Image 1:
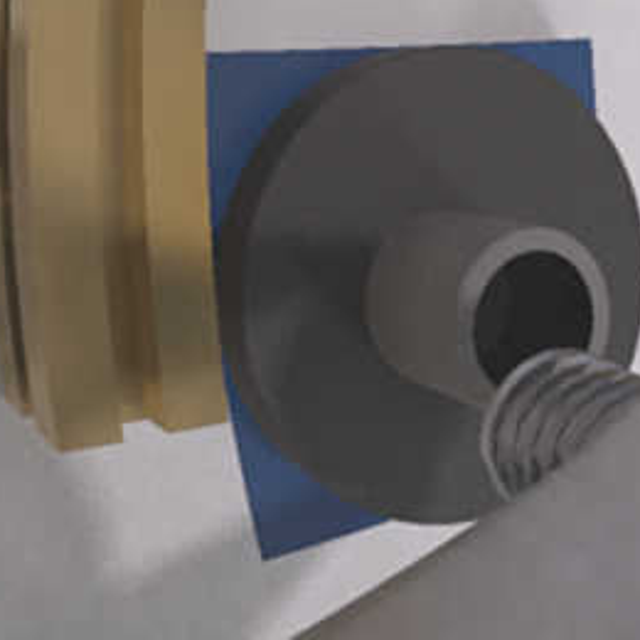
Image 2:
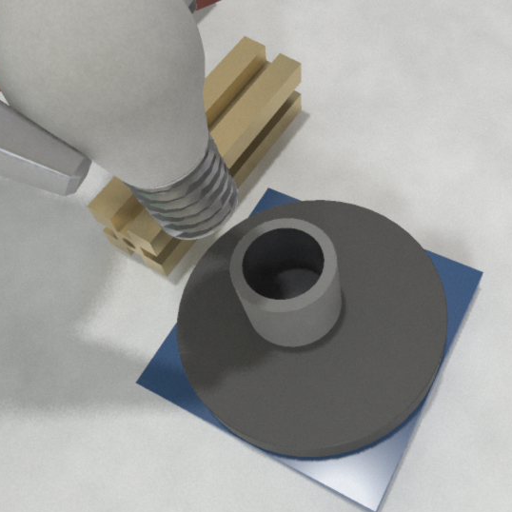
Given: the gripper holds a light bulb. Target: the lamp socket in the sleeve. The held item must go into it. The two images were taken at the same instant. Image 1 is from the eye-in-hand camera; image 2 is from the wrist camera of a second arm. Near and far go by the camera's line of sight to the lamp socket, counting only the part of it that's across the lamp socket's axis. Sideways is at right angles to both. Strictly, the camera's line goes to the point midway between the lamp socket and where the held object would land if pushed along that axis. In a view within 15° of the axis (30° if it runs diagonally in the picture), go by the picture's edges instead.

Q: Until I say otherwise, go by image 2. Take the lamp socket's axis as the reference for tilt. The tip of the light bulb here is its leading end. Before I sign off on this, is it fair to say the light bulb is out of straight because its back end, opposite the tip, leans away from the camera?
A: Yes

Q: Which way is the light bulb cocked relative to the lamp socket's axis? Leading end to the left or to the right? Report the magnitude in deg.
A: 6.1 deg right

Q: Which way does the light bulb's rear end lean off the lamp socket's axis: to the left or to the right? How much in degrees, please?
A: 6.1 deg left

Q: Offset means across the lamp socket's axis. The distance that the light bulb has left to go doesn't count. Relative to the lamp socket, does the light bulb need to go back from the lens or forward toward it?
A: Forward toward the lens, 11.4 mm.

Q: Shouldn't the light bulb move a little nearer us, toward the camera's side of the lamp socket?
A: Yes
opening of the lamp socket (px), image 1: [536, 325]
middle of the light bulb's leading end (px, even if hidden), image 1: [553, 428]
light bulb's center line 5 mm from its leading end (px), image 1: [572, 439]
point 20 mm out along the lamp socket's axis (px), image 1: [612, 345]
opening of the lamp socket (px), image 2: [283, 262]
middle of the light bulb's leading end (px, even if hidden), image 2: [198, 204]
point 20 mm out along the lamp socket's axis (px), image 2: [273, 229]
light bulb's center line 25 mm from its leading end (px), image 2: [161, 148]
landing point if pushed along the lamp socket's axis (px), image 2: [221, 254]
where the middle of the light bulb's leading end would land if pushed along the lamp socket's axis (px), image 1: [444, 385]
